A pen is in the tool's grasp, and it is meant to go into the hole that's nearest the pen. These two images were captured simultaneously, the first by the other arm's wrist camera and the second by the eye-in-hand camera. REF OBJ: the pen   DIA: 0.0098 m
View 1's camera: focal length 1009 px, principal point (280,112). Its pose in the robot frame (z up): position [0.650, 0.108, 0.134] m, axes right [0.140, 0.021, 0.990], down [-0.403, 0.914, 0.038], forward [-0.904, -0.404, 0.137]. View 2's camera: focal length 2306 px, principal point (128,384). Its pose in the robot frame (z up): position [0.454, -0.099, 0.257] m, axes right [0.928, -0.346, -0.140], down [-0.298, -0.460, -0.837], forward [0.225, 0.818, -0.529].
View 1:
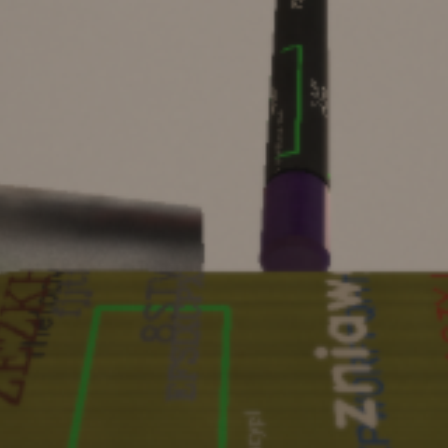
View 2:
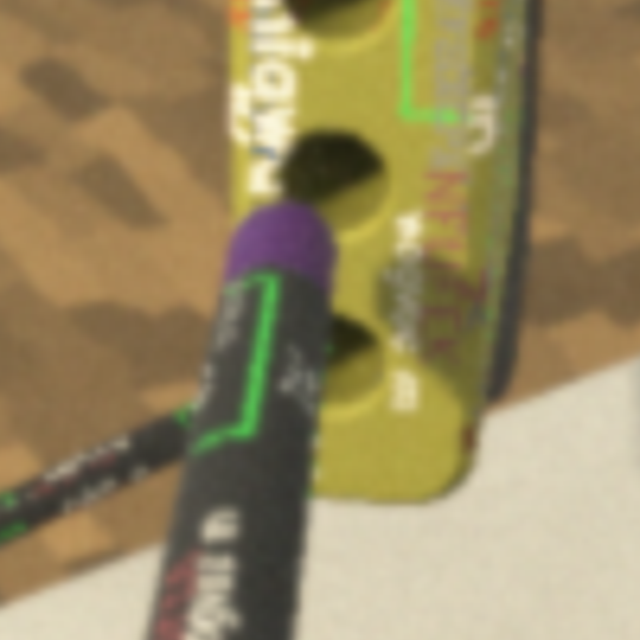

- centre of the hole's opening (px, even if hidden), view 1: (287,351)
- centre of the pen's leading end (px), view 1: (294,266)
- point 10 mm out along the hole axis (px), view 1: (285,292)
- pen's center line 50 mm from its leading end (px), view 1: (300,52)
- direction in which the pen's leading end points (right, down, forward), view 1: [-0.03, 0.63, -0.78]
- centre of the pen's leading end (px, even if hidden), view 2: (284,248)
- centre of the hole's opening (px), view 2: (333,185)
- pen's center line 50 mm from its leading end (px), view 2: (239,525)
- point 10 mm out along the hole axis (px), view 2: (319,229)
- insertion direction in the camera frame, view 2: [0.20, -0.48, 0.85]
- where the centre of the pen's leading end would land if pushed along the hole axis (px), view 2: (310,170)
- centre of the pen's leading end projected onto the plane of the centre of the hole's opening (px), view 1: (298,363)
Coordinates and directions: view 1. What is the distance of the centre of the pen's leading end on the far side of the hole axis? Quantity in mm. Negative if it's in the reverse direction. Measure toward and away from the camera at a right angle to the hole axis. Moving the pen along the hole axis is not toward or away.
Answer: +2
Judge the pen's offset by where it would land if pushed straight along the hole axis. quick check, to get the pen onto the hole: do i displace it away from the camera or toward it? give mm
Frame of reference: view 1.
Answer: toward the camera, 2 mm
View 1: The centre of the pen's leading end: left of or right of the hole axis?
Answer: right
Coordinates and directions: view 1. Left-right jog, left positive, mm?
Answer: 1 mm
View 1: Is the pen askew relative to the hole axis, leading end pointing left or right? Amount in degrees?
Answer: left, 3°
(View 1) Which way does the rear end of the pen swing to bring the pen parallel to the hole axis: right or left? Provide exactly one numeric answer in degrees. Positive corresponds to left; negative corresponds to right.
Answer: +3
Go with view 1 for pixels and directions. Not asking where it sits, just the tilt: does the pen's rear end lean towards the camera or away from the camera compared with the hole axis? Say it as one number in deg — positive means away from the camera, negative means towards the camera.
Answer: -4
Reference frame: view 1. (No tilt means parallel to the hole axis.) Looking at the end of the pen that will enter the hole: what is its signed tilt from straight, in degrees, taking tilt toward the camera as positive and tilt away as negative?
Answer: -4°
